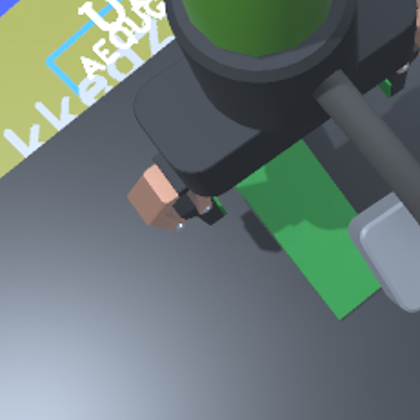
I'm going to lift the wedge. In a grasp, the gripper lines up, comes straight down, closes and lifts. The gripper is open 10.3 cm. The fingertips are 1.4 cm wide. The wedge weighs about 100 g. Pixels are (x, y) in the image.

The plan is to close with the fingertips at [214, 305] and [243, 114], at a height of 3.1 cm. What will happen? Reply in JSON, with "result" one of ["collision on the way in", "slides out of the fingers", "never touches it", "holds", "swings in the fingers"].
{"result": "slides out of the fingers"}
